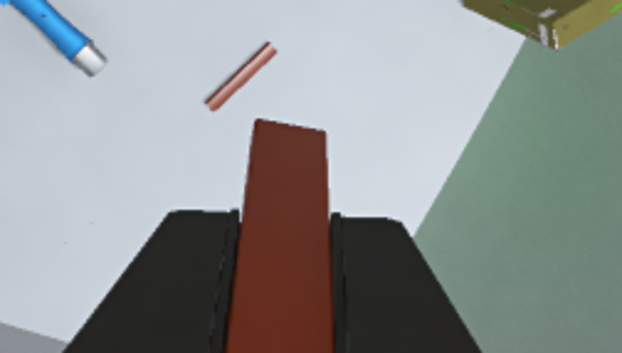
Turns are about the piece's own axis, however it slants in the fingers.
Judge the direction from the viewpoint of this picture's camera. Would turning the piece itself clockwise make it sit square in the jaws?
No

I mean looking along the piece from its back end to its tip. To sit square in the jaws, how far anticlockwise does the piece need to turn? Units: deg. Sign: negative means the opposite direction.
+9
